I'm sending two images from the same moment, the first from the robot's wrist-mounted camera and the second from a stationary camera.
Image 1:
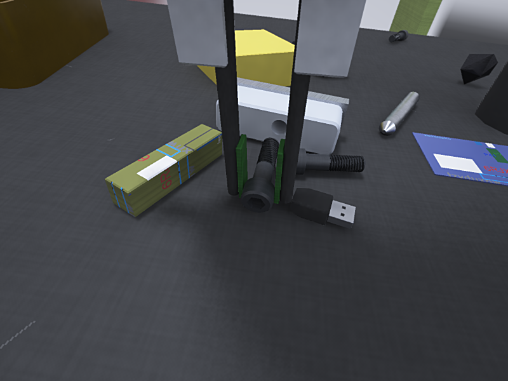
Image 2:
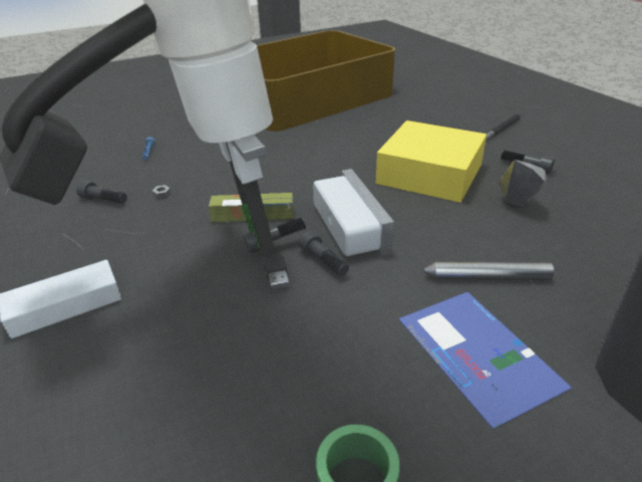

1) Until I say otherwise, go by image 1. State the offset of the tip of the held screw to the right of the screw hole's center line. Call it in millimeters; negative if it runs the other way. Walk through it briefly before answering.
Tip at (271, 143), screw hole at (279, 127)
Gap along the axis ≈ 20.7 mm
Pushed straight in, it lands at (279, 127)
Its miss has a component of 0.3 px to the left
Scale that way ≈ 1.58 px/mm
Offset = 0.3 / 1.58 = 0.2 mm
Answer: -0.2
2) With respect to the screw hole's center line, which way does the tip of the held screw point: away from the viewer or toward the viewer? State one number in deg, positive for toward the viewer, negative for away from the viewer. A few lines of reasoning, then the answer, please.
Tip at (271, 143)
30 mm back along its center line: (261, 180)
If it were straight, that would be at (256, 173)
The difference has a component of 3.7 px away from the viewer
At about 1.51 px/mm, that's 3.7 / 1.51 = 2.5 mm
Its back end leans asin(2.5 / 30) = 5° that way, so its tip points toward the viewer
Answer: 5
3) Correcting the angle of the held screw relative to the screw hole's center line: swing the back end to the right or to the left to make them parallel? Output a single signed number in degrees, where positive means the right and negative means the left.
-7
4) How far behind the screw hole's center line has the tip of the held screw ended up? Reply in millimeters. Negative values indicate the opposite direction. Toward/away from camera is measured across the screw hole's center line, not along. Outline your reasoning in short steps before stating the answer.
Image 1: tip at (271, 143), screw hole at (279, 127)
Image 2: tip at (303, 222), screw hole at (329, 217)
Let g be the gap along the axis, d the offset away from image 1's camera, and s the offset to the right in image 1
s ≈ -0.2 mm
In image 1 it looks 10.3 mm out along the axis: 0.49 g + 0.87 d = 10.3
In image 2 it looks 20.0 mm out along the axis: 0.97 g + 0.2 d - 0.17 s = 20.0
Solving: g = 20.5 mm, d = 0.3 mm
Answer: 0.3
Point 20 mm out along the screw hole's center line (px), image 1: (271, 143)
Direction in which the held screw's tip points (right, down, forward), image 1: [0.20, -0.72, 0.66]
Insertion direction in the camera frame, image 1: [0.29, -0.62, 0.73]
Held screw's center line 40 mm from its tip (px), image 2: (254, 241)
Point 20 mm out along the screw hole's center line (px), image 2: (304, 222)
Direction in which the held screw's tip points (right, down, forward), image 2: [0.91, -0.34, 0.24]
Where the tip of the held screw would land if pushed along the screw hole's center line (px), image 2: (329, 217)
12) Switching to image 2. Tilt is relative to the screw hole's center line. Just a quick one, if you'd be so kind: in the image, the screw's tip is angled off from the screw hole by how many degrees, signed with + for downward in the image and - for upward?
-9°
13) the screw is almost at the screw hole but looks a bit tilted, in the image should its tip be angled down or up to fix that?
its tip should be angled down.
